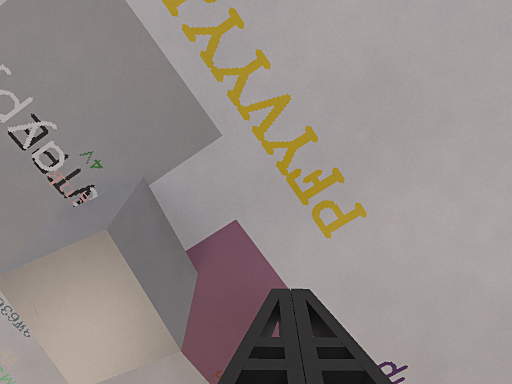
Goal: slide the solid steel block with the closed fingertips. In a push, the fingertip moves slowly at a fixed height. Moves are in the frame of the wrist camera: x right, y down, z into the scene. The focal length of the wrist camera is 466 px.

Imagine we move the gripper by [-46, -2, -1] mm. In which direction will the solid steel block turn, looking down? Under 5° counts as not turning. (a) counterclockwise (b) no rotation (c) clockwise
c

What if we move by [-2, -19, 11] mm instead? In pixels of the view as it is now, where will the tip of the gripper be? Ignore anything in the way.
[281, 219]
